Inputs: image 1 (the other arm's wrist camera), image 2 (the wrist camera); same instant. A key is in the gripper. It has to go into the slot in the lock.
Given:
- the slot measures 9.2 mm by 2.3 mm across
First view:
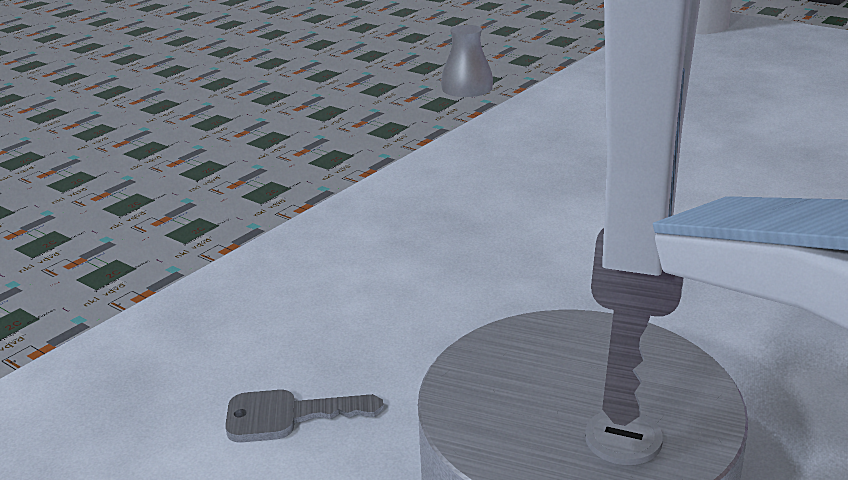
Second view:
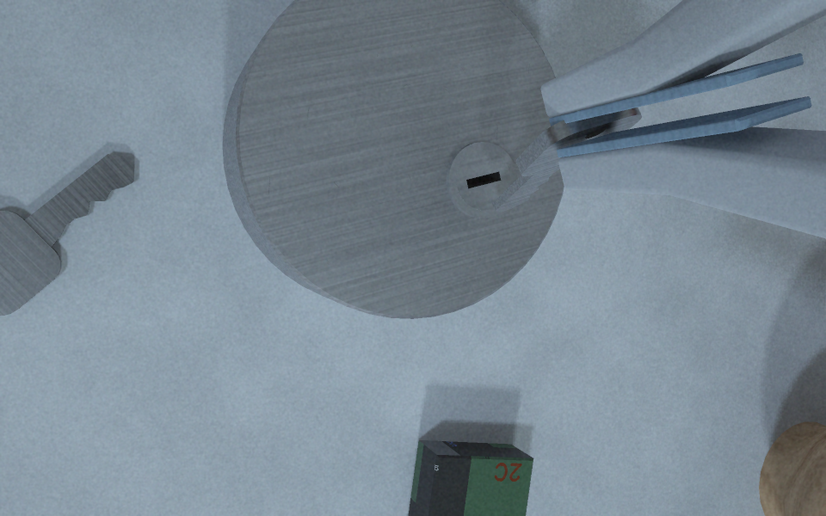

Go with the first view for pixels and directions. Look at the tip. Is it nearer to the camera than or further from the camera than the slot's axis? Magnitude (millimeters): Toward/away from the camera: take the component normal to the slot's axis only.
nearer, 7 mm
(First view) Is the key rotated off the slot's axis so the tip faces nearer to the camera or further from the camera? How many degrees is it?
nearer, 19°
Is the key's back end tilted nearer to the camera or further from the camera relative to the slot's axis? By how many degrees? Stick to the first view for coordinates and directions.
further, 19°
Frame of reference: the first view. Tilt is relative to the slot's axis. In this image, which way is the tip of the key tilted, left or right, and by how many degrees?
Left, 2 degrees
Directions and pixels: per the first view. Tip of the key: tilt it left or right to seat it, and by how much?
Right by 2°
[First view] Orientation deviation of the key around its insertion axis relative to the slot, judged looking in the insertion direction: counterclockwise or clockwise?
counterclockwise
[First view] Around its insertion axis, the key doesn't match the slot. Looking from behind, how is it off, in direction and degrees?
Counter-clockwise by 3°
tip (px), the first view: [620, 423]
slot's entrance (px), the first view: [623, 433]
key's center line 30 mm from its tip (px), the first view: [634, 301]
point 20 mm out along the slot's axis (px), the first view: [628, 367]
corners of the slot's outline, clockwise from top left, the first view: [606, 426], [643, 434], [641, 440], [604, 432]
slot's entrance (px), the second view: [483, 180]
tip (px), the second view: [505, 206]
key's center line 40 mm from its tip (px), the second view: [582, 135]
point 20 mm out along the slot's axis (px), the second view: [523, 175]
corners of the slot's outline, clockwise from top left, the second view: [466, 179], [499, 171], [501, 180], [468, 188]
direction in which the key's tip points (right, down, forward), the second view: [-0.24, 0.27, 0.93]
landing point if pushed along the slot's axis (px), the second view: [489, 206]
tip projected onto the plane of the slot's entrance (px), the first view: [618, 450]
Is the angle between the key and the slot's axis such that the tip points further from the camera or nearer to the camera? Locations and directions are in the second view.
further
